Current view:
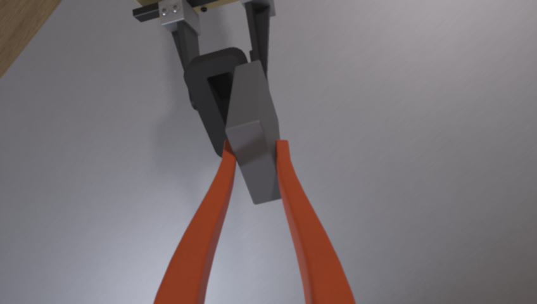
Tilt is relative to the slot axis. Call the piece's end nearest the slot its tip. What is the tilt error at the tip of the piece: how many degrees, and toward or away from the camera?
3° away from the camera

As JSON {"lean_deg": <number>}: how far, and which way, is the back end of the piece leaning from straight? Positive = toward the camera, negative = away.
{"lean_deg": 3}

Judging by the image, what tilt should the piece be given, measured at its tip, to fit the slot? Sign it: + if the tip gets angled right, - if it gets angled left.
5°

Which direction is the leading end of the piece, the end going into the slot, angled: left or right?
left

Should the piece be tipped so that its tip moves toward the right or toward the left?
Its tip should move toward the right.

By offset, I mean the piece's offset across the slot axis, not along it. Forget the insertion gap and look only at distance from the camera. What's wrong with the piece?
Too close to the camera.

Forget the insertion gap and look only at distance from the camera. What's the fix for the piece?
Move it away from the camera.

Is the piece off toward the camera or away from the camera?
toward the camera

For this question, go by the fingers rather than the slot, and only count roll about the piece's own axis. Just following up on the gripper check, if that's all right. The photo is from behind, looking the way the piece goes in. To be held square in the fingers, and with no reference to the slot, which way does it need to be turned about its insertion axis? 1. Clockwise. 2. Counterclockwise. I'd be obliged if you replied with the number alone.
1

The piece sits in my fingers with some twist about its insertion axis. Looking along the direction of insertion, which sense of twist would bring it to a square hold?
Clockwise

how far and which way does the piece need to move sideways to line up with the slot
14 mm left
